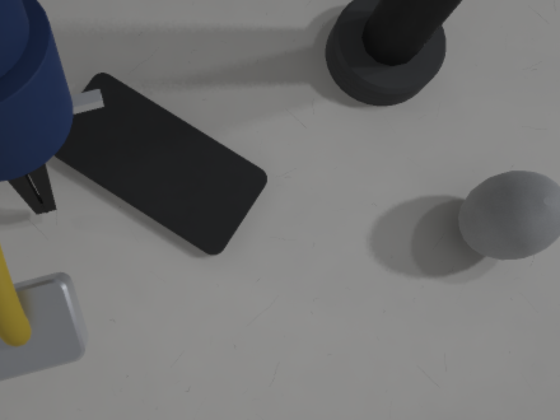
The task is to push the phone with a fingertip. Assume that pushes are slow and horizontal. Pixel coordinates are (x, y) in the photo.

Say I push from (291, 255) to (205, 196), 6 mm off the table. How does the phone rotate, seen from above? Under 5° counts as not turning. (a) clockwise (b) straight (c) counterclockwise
b
